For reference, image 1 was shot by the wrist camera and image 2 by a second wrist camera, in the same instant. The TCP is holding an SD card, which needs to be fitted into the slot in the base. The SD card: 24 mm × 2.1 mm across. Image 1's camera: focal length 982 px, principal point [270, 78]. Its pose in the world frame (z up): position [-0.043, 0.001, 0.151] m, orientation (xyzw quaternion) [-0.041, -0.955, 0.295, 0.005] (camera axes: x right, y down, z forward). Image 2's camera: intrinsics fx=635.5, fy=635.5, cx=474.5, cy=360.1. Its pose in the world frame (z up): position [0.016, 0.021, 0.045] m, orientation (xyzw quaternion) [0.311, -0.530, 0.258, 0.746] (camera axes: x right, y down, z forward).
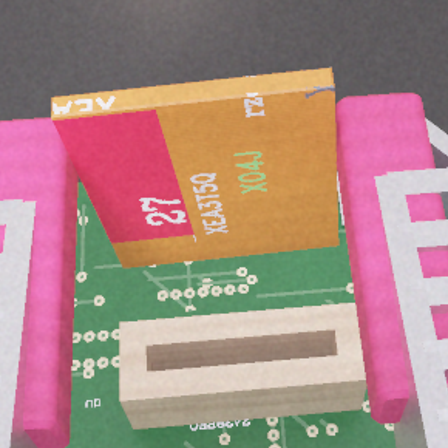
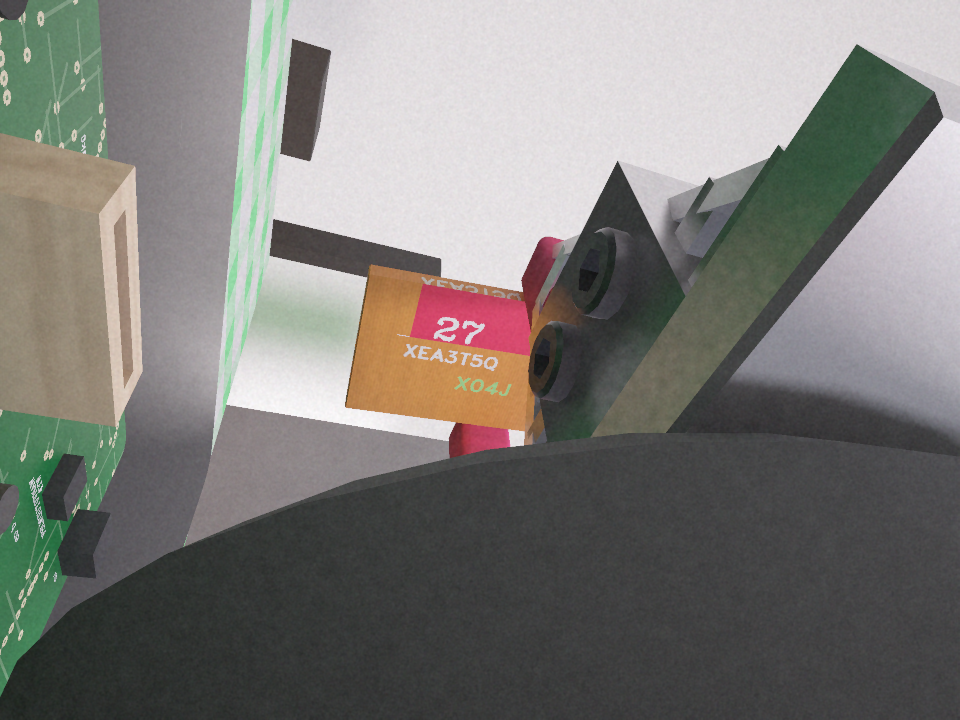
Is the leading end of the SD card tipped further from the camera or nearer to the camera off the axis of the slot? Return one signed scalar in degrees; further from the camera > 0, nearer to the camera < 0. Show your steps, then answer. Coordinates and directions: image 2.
If it were straight, the SD card would be seen about 93° from end-on
It's seen about 91° from end-on
Its back end leans 93 - 91 = 2° nearer to the camera, so its leading end points further from the camera
Answer: 2
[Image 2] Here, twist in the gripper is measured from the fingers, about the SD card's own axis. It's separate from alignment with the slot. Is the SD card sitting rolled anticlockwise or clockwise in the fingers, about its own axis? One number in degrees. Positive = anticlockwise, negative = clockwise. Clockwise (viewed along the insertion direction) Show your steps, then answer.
Across its leading end, its midline runs from [345, 402] to [368, 269]
Square in the fingers, that would run from [345, 402] to [368, 269]
So it's rolled about 0°
Answer: 0
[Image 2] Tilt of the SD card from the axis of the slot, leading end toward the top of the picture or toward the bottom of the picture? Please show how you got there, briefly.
Leading end at [355, 341]
20 mm back along its center line: [498, 363]
If it were straight, that would be at [495, 369]
The difference has a component of 5.9 px toward the top of the picture
At about 7.05 px/mm, that's 5.9 / 7.05 = 0.8 mm
Its back end leans asin(0.8 / 20) = 2° that way, so its leading end points toward the bottom of the picture
Answer: Down
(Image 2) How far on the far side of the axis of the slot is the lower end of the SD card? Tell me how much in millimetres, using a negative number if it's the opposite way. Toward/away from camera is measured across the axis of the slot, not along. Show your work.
Image 2: leading end at [355, 341], slot at [124, 307]
Image 1: leading end at [230, 249], slot at [241, 350]
Let g be the gap along the axis, d the offset away from image 2's camera, and s the offset downward in image 2
s ≈ -1.3 mm
In image 2 it looks 27.5 mm out along the axis: 0.97 g + 0.26 d = 27.5
In image 1 it looks 0.1 mm across the axis (right is positive): 0.7 d + 0.72 s = 0.1
Solving: g = 28.0 mm, d = 1.5 mm
Answer: 1.5
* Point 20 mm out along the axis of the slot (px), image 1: [235, 293]
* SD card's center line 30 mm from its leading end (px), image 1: [194, 103]
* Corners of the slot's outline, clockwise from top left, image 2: [125, 209], [133, 370], [124, 389], [113, 225]
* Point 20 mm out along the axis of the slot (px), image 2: [292, 339]
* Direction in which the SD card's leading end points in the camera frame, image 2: [-0.97, -0.15, -0.21]
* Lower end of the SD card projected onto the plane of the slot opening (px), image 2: [130, 297]
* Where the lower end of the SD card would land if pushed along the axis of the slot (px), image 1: [240, 336]
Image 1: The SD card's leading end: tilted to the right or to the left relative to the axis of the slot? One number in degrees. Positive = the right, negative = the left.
3
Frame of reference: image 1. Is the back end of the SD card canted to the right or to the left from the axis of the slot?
Left
